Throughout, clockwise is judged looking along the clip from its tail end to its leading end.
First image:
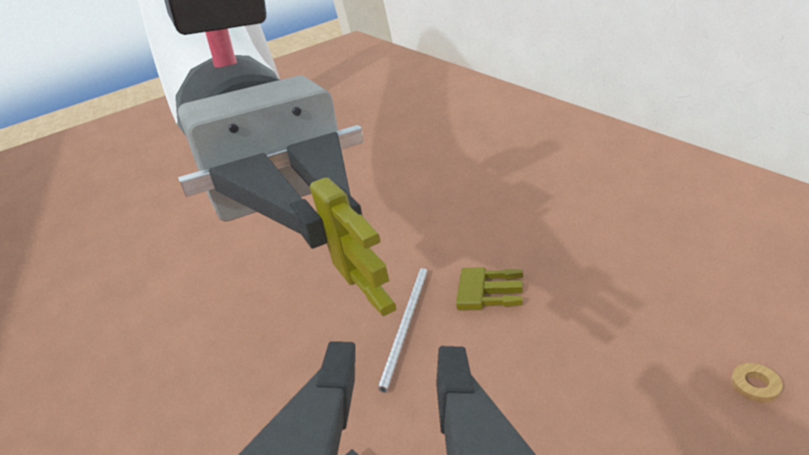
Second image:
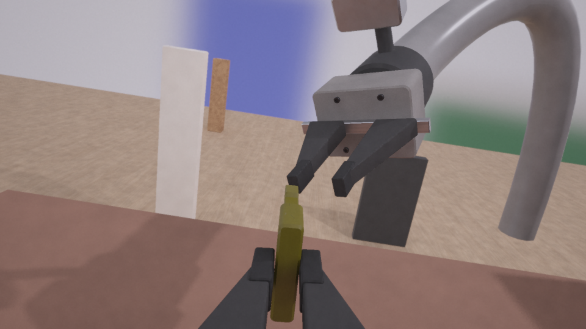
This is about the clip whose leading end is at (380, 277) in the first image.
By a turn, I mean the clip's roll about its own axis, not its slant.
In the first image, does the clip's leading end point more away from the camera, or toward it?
Toward
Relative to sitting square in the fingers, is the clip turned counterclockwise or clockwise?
Clockwise
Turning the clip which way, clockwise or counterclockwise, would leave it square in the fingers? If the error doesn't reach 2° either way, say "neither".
Counterclockwise
